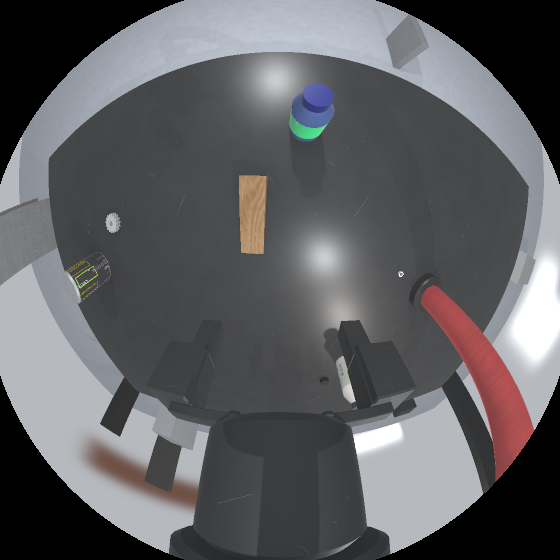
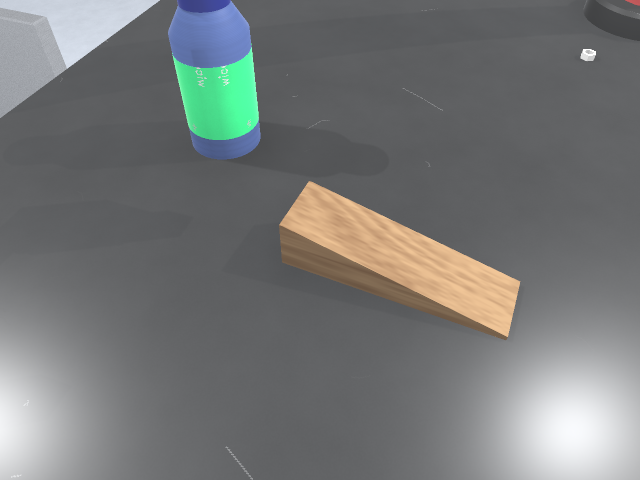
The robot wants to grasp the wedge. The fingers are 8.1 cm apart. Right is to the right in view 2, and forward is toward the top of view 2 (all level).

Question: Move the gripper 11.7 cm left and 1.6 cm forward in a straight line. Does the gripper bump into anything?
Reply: No
